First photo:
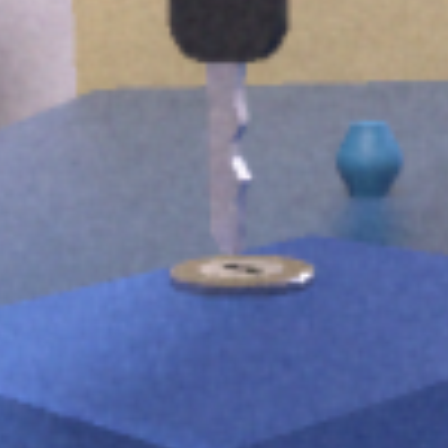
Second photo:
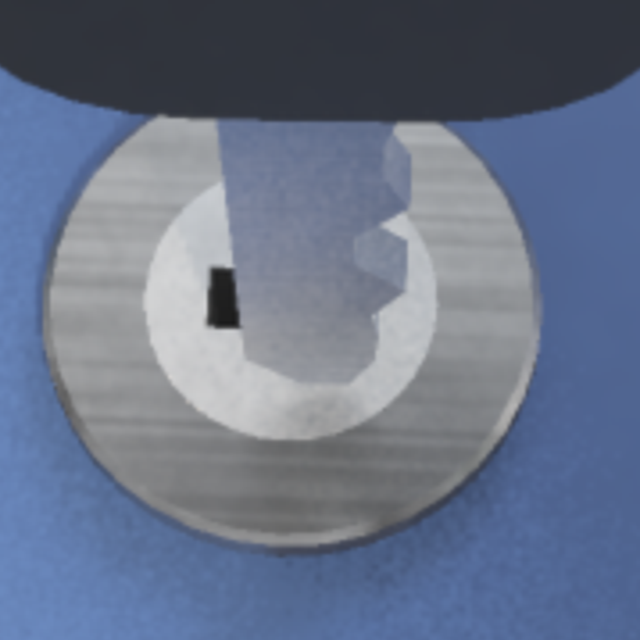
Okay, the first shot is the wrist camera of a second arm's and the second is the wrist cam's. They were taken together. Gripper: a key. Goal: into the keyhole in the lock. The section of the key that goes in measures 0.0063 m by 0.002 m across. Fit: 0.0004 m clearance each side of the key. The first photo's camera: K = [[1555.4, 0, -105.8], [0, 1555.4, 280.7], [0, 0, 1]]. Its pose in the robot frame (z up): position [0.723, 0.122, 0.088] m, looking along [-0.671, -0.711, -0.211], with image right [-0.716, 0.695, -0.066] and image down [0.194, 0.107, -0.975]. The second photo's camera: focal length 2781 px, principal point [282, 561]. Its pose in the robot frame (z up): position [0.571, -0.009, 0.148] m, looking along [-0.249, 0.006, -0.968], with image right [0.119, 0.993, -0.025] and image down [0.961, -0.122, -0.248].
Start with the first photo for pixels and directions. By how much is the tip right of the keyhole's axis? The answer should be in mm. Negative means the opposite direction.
-1.3

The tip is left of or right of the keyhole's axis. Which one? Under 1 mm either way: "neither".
left

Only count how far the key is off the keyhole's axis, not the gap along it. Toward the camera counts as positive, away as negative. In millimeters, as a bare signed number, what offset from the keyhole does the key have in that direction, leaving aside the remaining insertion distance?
3.8

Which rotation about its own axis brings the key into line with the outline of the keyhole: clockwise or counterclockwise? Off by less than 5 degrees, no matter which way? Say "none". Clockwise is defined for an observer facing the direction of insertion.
none

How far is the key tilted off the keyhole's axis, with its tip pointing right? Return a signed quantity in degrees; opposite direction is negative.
0
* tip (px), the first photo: [231, 252]
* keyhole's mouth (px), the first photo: [241, 268]
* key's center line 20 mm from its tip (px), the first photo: [228, 115]
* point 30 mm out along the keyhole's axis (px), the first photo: [237, 65]
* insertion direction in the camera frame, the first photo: [0.07, 0.98, 0.21]
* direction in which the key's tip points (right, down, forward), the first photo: [0.07, 0.98, 0.21]
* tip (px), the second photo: [325, 361]
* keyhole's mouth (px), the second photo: [291, 300]
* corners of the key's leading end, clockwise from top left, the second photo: [302, 337], [349, 338], [348, 384], [301, 383]
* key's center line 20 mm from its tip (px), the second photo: [319, 171]
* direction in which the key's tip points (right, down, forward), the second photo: [0.02, 0.25, 0.97]
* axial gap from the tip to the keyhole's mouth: 3.2 mm
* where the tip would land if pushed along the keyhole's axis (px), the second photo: [326, 385]
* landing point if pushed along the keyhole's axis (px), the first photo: [232, 274]

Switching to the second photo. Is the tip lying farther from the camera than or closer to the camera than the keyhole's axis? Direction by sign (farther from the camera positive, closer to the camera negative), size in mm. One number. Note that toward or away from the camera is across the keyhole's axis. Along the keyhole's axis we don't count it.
-3.8
